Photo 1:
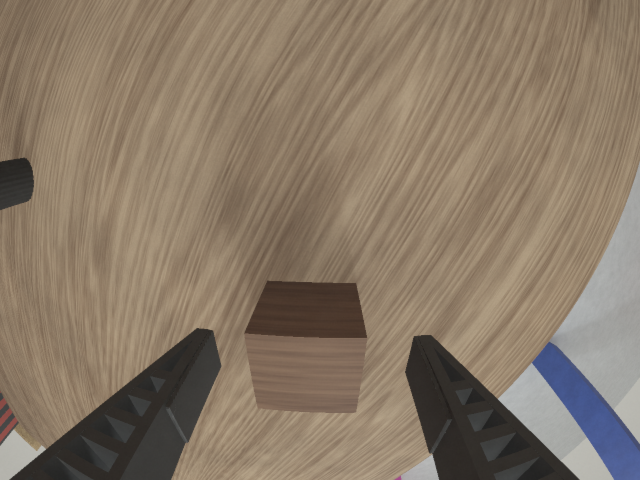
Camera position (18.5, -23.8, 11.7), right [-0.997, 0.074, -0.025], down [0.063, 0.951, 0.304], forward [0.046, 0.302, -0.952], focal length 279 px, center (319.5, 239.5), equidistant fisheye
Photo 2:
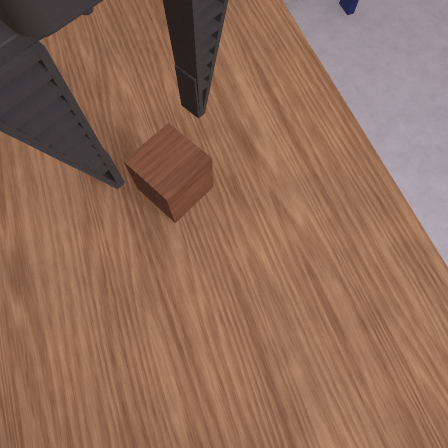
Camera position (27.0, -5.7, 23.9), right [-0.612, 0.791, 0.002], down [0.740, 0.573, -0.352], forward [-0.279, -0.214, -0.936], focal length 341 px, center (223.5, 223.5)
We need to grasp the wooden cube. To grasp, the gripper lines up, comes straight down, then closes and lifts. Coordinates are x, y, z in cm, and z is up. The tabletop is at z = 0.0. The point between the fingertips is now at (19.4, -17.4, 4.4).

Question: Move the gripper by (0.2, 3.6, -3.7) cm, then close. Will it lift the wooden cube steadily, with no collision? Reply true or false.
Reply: true

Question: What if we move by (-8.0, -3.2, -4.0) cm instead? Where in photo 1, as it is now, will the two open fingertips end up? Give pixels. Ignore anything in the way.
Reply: (419, 217) and (534, 223)

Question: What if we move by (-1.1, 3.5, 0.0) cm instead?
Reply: (266, 411) and (425, 409)

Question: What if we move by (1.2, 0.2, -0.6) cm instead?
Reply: (195, 342) and (372, 352)

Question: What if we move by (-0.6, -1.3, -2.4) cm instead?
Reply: (242, 286) and (409, 289)
